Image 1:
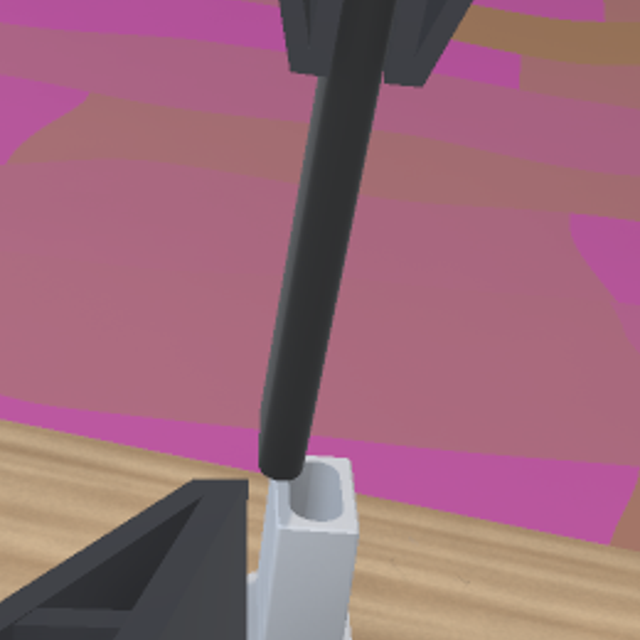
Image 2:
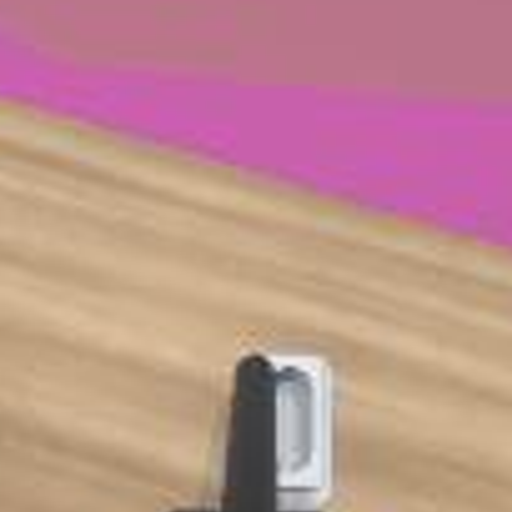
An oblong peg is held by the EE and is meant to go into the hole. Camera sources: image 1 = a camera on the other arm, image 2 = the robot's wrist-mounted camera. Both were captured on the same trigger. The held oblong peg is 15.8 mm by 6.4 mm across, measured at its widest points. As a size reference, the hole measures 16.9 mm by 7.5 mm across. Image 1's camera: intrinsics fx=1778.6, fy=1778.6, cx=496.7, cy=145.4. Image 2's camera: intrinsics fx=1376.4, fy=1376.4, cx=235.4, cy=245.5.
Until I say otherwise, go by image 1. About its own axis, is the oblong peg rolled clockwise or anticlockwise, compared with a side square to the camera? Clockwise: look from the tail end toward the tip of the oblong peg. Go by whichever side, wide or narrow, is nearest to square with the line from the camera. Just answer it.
anticlockwise

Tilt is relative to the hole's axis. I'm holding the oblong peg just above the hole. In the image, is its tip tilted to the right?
No

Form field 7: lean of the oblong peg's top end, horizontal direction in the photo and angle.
Right, 2°

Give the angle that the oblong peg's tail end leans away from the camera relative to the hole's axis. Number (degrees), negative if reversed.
-21

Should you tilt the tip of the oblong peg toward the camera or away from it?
toward
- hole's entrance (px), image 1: [315, 490]
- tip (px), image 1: [281, 437]
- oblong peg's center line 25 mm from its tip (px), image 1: [305, 311]
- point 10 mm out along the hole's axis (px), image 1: [324, 426]
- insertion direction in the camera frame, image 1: [-0.16, 0.94, 0.30]
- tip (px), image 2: [254, 404]
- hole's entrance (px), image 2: [289, 420]
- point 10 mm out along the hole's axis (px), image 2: [290, 414]
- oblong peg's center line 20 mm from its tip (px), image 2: [252, 442]
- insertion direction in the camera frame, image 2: [0.02, 0.21, 0.98]
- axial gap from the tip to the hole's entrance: 7.0 mm
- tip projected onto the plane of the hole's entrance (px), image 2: [254, 409]
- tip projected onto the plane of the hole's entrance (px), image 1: [275, 481]

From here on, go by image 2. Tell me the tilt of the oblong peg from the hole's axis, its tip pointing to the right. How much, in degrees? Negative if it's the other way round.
0

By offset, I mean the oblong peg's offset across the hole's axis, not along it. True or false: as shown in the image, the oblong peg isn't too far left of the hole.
False

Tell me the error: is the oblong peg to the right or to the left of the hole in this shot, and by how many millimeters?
To the left, 5.5 millimeters
